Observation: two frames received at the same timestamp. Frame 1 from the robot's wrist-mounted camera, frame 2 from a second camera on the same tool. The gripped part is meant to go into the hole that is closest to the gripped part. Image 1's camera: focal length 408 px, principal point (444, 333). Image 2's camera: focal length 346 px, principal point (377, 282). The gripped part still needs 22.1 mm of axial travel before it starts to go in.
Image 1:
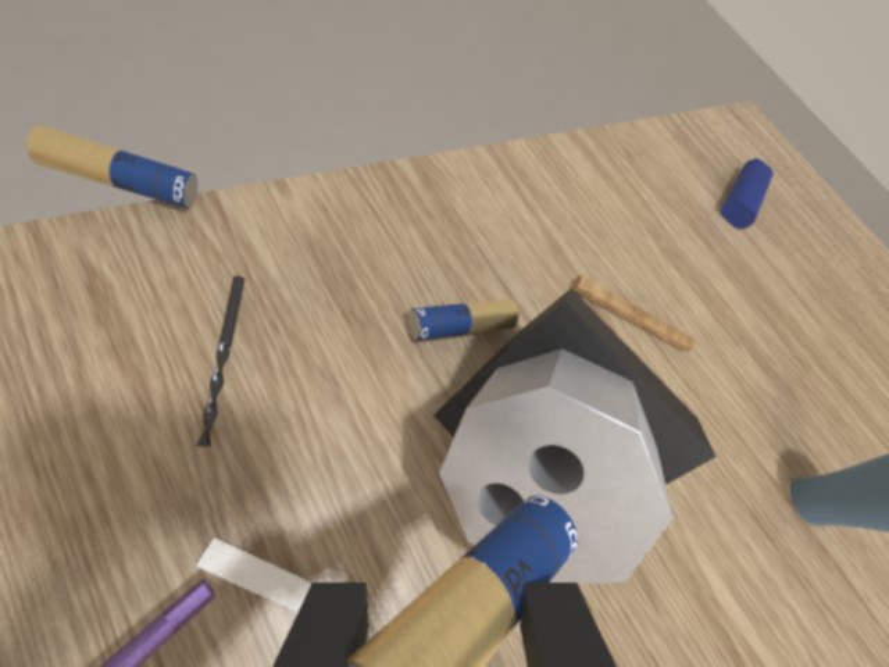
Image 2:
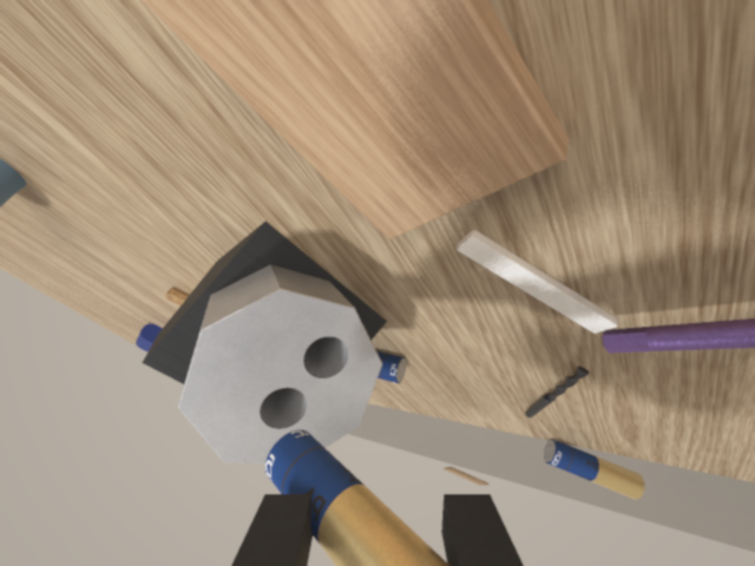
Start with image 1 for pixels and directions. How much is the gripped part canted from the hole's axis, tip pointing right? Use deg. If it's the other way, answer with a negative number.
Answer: 21
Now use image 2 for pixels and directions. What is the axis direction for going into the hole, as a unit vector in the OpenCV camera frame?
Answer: [-0.36, -0.24, 0.90]
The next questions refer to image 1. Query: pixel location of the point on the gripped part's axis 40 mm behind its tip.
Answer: (423, 658)
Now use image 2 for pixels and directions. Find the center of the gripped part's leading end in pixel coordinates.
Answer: (289, 454)
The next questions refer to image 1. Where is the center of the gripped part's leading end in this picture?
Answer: (548, 524)
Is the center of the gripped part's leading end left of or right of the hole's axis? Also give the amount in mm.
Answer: Right, 1 mm
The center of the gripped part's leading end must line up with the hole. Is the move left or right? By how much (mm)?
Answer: Left, 1 mm
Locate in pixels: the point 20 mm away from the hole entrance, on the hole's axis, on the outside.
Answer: (545, 516)
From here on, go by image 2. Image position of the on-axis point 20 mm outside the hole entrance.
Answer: (292, 449)
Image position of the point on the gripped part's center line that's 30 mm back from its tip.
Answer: (361, 533)
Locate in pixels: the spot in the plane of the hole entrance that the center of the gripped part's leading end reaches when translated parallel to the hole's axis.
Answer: (280, 407)
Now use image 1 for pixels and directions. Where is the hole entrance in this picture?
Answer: (555, 469)
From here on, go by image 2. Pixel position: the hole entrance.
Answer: (283, 408)
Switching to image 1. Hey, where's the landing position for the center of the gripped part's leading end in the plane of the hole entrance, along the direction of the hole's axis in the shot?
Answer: (558, 472)
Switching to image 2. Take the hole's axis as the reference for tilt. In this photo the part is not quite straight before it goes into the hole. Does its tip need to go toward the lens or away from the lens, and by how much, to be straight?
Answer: Away from the lens, 2°
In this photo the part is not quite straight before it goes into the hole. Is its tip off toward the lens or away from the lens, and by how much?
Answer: Toward the lens, 2°
